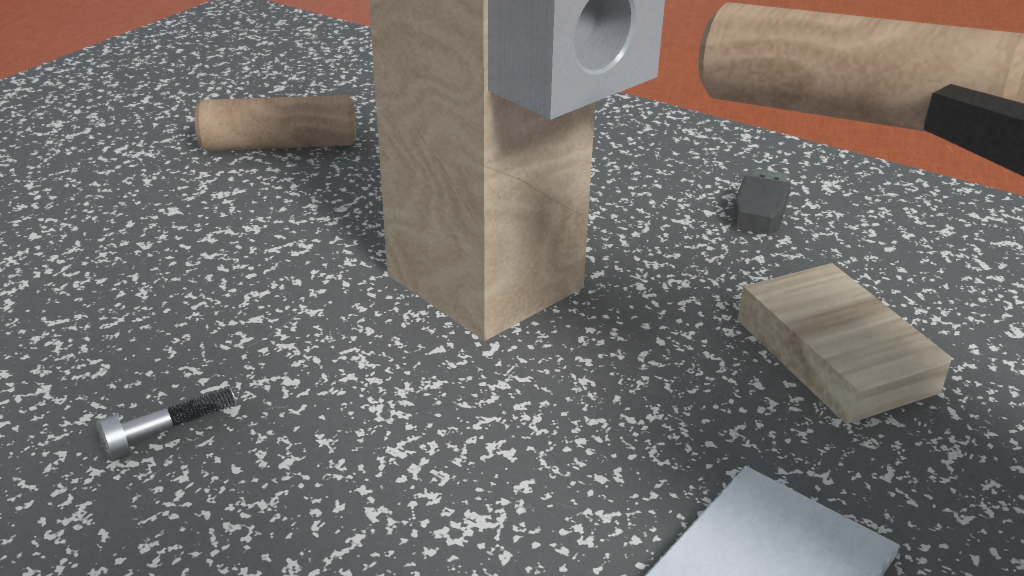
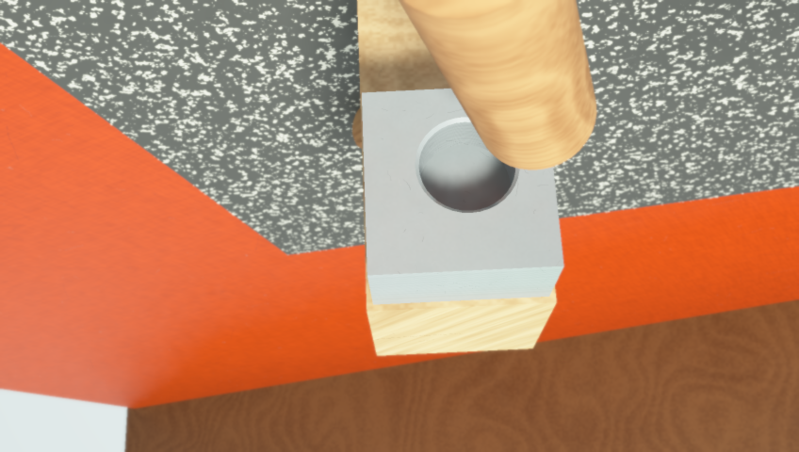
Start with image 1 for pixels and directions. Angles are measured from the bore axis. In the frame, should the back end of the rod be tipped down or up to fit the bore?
down

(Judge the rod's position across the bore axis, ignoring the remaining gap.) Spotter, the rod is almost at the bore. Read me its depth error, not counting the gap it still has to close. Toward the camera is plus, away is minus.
+12 mm

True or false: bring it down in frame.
True

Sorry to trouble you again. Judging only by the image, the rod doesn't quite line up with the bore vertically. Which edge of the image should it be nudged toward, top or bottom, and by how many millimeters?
Bottom, 4 mm

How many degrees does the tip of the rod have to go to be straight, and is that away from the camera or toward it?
11°, away from the camera

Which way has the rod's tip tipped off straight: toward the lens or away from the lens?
Toward the lens, by 11°.
